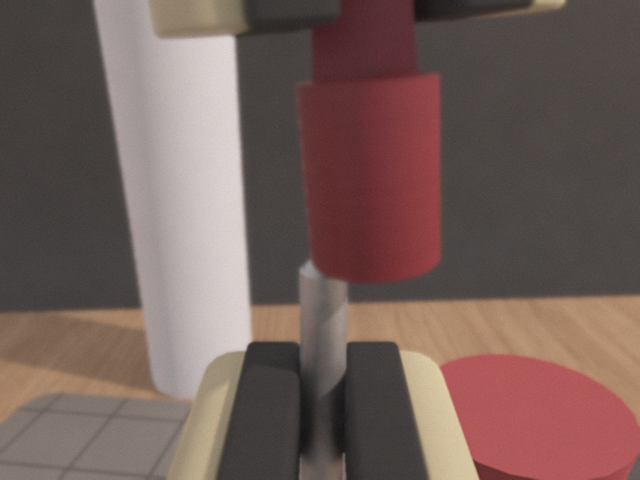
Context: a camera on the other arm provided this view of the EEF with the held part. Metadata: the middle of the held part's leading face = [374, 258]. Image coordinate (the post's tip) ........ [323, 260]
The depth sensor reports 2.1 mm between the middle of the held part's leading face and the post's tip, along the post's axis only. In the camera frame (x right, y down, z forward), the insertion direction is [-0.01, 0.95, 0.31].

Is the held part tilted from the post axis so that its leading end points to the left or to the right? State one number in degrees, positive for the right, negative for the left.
+5
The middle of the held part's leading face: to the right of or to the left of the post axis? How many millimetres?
5.7 mm right
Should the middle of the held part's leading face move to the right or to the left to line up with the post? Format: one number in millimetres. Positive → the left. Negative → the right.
+5.7
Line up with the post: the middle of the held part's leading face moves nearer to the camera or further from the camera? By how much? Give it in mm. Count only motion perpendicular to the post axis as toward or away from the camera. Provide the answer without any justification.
4.6 mm further
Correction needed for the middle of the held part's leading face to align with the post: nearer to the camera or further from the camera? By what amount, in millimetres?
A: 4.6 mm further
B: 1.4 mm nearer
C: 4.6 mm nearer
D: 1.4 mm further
A
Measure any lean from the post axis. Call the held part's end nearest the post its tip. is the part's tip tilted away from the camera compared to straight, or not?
yes
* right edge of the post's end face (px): [338, 261]
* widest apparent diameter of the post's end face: 29 px
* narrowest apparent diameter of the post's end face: 10 px
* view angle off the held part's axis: 68°
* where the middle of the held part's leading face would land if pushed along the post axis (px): [374, 277]
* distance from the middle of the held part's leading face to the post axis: 7.3 mm
